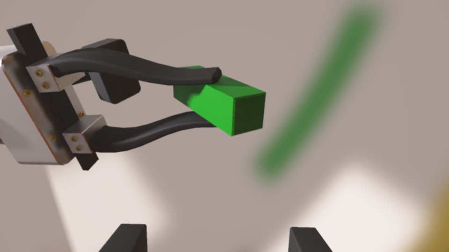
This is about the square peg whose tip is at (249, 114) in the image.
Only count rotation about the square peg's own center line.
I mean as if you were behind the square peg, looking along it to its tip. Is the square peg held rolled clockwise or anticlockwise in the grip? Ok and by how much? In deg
13 deg anticlockwise
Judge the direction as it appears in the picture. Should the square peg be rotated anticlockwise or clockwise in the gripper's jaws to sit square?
anticlockwise
